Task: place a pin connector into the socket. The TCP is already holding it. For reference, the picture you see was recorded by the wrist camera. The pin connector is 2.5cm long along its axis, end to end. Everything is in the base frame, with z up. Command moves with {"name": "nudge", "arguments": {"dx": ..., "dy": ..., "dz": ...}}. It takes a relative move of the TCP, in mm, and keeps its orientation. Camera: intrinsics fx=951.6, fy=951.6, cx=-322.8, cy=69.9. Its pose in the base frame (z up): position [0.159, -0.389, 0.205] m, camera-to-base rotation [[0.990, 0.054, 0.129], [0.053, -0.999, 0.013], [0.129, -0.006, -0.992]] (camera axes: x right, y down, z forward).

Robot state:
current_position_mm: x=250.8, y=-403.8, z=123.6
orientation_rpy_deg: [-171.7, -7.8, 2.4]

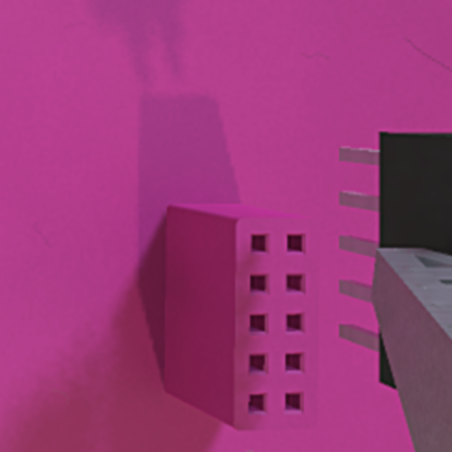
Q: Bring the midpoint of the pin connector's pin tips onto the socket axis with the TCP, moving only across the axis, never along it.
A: {"name": "nudge", "arguments": {"dx": -0.9, "dy": -12.5, "dz": 0.0}}
